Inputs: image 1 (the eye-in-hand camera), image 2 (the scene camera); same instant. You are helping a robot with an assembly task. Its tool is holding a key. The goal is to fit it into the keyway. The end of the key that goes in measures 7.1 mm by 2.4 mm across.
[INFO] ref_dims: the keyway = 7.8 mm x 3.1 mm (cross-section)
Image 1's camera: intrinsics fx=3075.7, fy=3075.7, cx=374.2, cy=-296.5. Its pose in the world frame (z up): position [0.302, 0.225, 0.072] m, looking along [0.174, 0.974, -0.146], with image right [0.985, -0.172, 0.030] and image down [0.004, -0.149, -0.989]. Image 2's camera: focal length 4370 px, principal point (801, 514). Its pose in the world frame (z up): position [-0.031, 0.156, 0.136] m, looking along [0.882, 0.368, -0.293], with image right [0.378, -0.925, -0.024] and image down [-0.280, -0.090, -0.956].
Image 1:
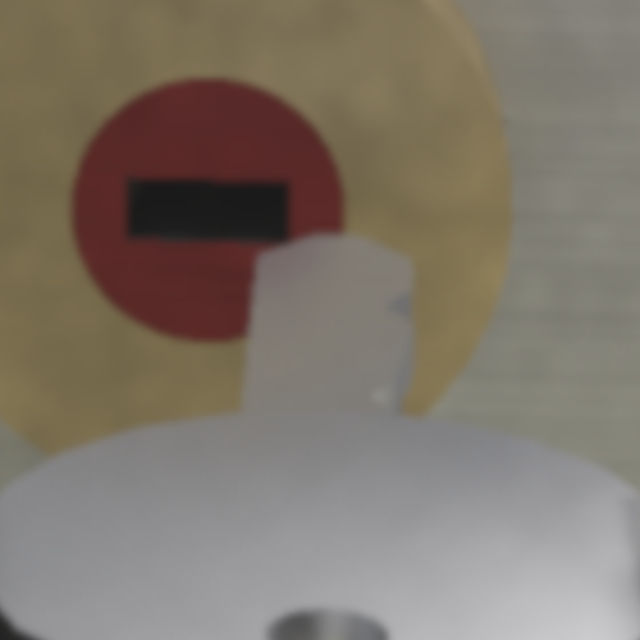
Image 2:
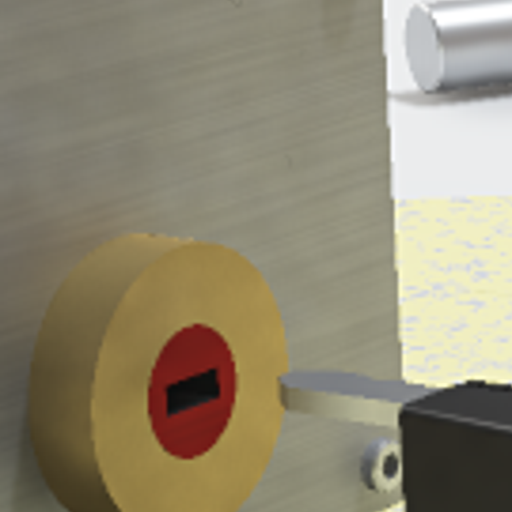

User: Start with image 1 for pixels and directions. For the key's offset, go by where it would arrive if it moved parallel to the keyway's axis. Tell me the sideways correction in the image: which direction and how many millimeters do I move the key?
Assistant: Left, 6.2 mm

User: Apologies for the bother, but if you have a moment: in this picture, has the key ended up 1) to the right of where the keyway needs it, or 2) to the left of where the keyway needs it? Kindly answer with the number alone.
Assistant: 1

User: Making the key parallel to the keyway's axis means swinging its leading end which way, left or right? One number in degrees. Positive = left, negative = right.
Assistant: 0
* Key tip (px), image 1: (337, 261)
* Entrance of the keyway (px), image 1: (208, 210)
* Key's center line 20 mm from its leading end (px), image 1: (332, 426)
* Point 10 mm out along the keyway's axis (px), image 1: (196, 280)
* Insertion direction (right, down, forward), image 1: [0.00, -0.15, 0.99]
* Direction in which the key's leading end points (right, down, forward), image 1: [0.00, -0.14, 0.99]
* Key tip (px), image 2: (285, 386)
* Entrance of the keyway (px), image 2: (192, 391)
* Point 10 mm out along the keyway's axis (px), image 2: (274, 404)
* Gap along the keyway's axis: 6.3 mm
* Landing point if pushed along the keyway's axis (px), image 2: (234, 378)
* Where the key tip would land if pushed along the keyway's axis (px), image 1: (339, 218)
